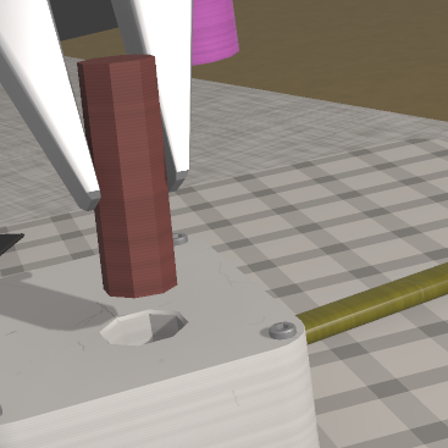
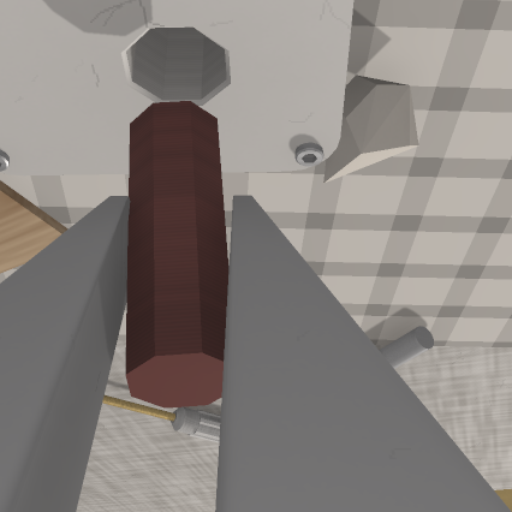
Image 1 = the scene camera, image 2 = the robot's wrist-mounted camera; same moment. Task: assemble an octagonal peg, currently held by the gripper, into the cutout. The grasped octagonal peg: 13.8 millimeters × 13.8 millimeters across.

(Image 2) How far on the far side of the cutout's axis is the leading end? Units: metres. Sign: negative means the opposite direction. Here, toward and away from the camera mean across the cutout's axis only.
0.0043
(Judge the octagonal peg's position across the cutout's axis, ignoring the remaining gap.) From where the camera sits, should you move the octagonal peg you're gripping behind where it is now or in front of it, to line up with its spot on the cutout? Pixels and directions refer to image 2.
In front
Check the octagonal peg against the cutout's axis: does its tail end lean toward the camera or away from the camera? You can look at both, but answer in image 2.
toward
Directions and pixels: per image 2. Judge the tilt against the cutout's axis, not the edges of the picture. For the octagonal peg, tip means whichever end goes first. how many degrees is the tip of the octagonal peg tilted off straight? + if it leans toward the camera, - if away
-4°
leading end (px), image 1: (140, 287)
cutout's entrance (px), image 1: (143, 327)
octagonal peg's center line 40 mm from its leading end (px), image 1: (118, 84)
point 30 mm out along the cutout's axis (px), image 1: (119, 187)
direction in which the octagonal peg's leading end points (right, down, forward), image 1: [0.09, 0.95, 0.30]
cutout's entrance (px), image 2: (177, 68)
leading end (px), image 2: (175, 134)
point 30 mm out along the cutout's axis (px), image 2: (166, 216)
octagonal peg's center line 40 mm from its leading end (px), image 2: (181, 349)
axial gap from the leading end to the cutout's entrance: 0.0103 m
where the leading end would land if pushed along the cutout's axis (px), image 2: (178, 87)
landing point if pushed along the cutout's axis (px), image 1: (148, 334)
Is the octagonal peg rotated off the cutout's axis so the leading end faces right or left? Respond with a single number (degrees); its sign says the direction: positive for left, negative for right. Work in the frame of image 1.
4
